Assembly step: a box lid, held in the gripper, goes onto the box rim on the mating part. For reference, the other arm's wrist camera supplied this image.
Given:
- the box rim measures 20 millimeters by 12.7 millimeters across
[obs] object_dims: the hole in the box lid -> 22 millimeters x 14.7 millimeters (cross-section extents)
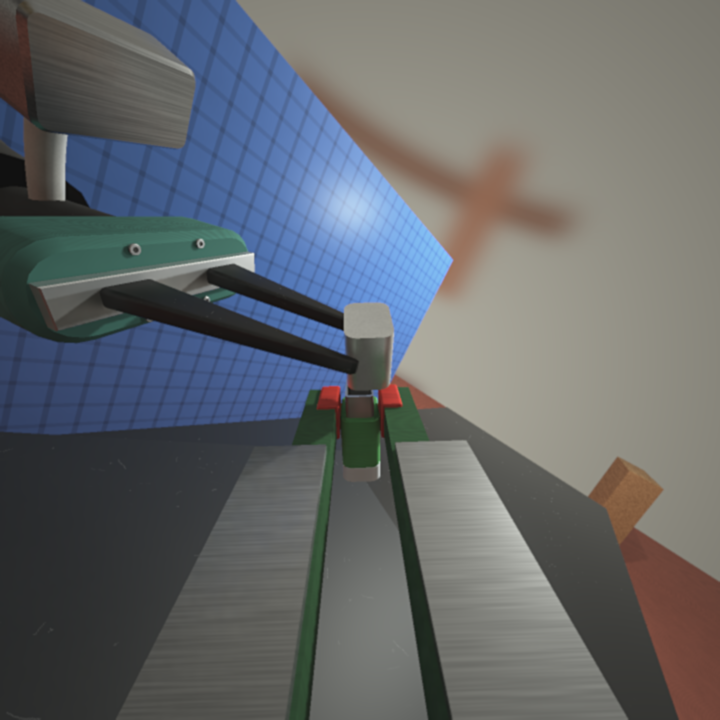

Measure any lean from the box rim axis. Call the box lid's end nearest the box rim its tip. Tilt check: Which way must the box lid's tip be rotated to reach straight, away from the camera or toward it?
The tip must be rotated 19.8° toward the camera.
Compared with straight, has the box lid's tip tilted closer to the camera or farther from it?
Farther from the camera.
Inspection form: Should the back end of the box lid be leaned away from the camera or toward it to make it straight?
The back end should be leaned 19.8° away from the camera.
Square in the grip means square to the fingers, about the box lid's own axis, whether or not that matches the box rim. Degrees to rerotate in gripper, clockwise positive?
+24.4°
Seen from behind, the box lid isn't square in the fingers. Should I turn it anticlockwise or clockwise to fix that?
clockwise
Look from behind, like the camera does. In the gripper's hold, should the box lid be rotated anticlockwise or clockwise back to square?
It should be rotated clockwise by 24.4 degrees.
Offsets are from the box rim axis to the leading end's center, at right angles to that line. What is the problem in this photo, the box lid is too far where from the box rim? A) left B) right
B
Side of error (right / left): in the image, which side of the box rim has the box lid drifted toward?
Right
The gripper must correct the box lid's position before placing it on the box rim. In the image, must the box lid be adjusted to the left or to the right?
To the left
